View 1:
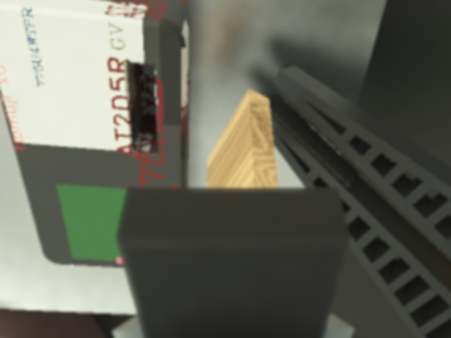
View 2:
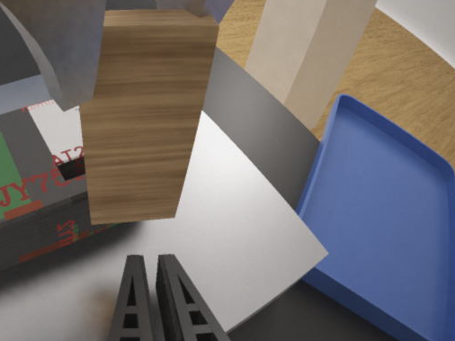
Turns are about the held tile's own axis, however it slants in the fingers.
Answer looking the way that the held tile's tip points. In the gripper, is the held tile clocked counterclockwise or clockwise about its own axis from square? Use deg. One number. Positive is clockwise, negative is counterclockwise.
28.5
